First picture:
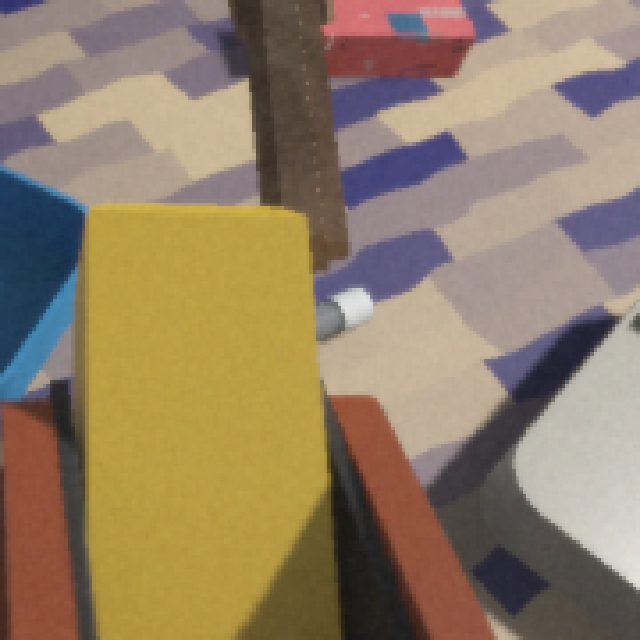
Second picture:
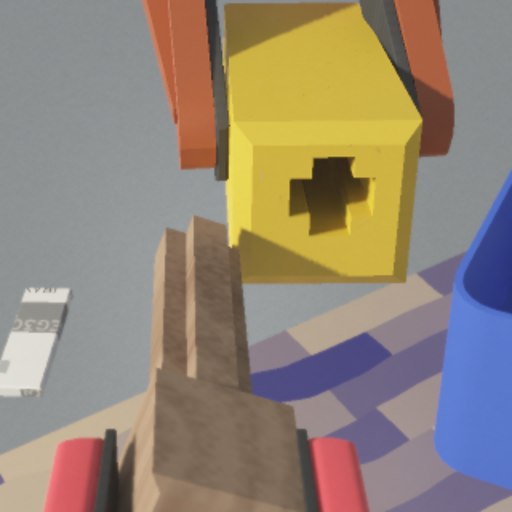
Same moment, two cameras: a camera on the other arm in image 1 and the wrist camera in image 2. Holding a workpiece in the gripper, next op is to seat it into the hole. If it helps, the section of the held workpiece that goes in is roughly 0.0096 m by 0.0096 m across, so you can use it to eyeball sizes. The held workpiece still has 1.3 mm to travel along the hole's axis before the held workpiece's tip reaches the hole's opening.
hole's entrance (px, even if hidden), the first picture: (176, 234)
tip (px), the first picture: (307, 255)
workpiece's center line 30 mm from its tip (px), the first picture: (285, 50)
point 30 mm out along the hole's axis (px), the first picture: (169, 12)
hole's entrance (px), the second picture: (331, 197)
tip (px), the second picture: (197, 252)
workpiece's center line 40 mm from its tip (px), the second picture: (201, 451)
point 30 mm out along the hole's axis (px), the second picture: (363, 313)
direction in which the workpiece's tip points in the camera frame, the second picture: [0.01, -0.54, 0.84]
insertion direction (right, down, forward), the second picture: [0.02, -0.51, 0.86]
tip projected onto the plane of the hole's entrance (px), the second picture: (197, 248)
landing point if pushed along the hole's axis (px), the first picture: (308, 265)
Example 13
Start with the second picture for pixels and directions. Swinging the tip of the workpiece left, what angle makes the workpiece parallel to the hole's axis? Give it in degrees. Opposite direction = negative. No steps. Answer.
0
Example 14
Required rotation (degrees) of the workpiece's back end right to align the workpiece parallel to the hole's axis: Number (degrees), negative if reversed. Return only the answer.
0
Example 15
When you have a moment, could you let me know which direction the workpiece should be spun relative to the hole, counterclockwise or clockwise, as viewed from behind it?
Counterclockwise
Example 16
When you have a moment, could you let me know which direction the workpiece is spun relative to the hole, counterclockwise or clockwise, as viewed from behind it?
Clockwise
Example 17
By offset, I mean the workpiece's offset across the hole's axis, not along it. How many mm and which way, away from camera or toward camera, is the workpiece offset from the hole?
4.4 mm away from the camera.
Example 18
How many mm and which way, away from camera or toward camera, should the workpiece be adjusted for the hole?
4.4 mm toward the camera.
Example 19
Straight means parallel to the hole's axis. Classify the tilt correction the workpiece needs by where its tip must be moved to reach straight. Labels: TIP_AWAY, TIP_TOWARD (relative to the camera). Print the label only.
TIP_AWAY
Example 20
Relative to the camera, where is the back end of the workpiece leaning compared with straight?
Away from the camera
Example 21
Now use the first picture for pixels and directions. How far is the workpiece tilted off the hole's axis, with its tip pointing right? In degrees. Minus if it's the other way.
1
